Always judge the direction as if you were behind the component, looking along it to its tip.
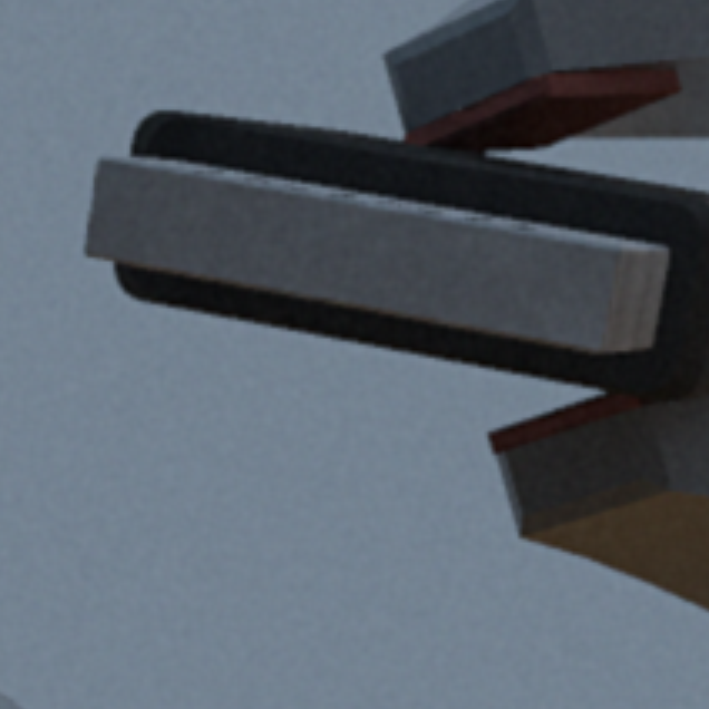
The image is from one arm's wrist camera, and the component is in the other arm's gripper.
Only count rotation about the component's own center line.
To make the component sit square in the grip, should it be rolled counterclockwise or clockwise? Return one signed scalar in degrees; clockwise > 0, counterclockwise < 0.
+28
